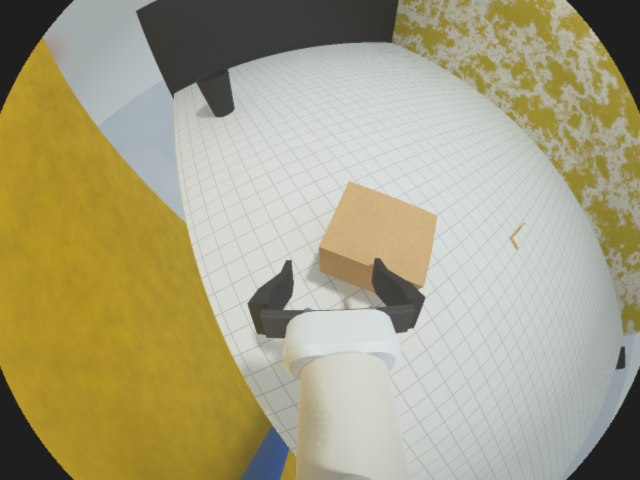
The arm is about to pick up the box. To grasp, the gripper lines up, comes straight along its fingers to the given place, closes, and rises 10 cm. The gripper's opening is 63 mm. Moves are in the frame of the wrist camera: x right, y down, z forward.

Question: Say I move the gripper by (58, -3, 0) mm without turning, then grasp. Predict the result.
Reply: It slips out of the fingers as they lift.
